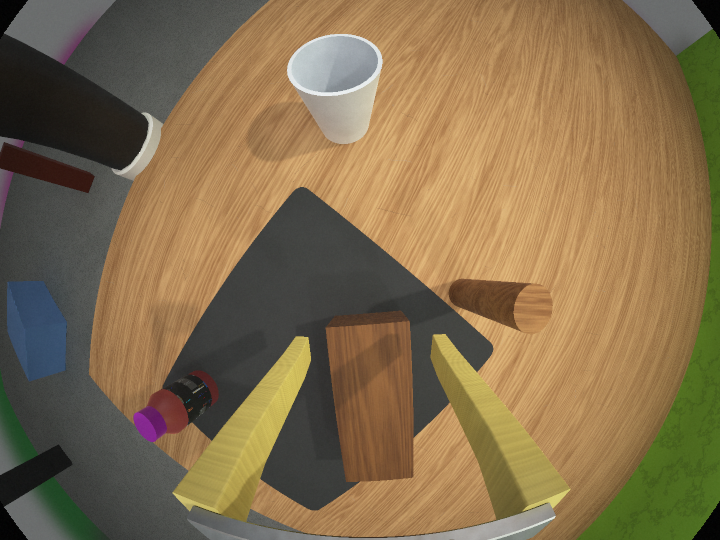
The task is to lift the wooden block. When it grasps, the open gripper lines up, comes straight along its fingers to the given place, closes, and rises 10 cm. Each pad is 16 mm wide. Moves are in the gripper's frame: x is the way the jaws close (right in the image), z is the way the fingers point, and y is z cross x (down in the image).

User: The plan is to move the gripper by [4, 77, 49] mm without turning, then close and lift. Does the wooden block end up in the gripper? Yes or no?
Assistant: Yes

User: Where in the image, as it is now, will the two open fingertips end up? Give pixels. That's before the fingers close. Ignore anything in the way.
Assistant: [334, 393] and [415, 392]
